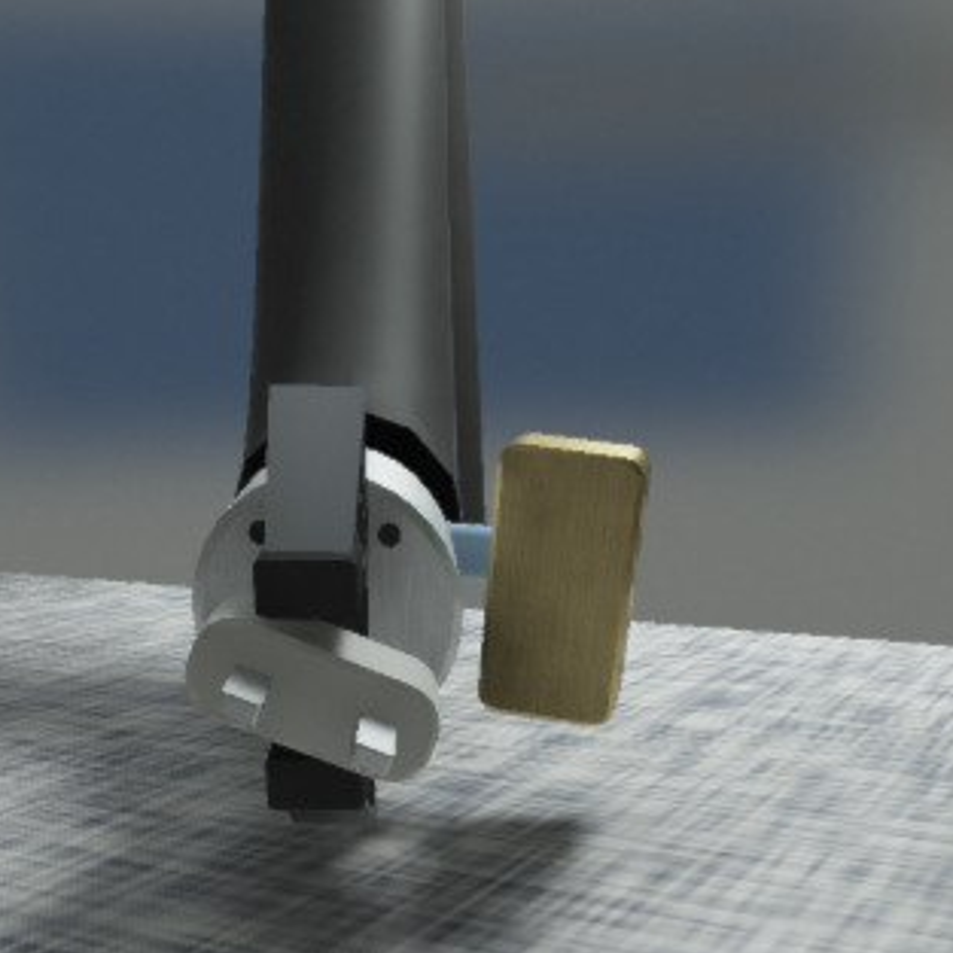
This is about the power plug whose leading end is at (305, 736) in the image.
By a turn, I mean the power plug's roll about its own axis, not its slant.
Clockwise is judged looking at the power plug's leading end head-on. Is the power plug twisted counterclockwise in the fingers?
no
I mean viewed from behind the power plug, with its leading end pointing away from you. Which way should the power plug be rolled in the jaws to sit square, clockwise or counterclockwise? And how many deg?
21° clockwise
